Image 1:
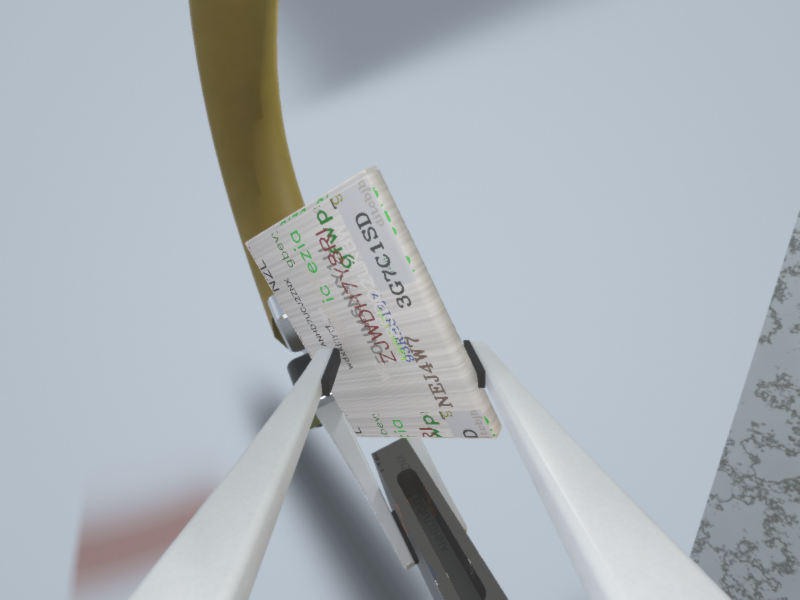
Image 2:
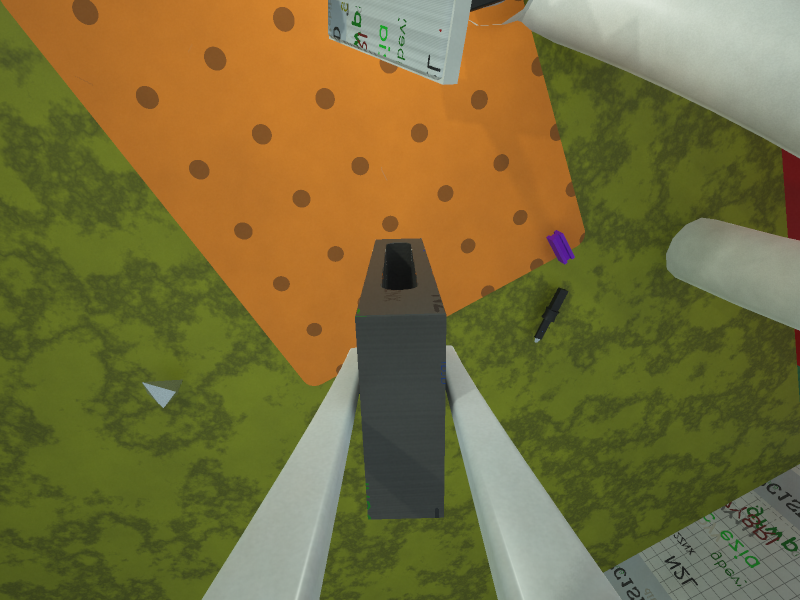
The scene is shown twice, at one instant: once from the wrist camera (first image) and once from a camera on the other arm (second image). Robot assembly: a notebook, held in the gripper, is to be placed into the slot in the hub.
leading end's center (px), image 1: [421, 433]
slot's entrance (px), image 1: [435, 527]
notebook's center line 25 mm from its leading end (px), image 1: [388, 372]
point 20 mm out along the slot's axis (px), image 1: [427, 499]
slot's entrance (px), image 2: [398, 260]
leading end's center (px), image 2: [383, 57]
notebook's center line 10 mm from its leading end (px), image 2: [386, 17]
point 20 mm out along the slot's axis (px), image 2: [397, 199]
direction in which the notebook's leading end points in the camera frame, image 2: [-0.10, 0.77, 0.63]
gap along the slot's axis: 61 mm
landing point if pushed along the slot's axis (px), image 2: [389, 258]
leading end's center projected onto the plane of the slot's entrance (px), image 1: [446, 531]
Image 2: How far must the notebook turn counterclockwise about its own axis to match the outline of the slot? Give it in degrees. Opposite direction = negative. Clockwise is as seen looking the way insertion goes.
-35
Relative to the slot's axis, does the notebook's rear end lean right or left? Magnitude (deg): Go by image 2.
7° right
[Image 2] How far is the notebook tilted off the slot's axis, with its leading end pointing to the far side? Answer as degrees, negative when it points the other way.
+21
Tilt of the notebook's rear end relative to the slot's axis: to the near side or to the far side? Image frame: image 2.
near side
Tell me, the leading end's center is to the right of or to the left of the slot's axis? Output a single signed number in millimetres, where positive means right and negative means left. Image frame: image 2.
-3
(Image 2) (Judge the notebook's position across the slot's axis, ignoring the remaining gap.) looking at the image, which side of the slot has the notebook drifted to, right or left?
left
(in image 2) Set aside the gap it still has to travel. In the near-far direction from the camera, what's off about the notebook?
It's too far from the camera.
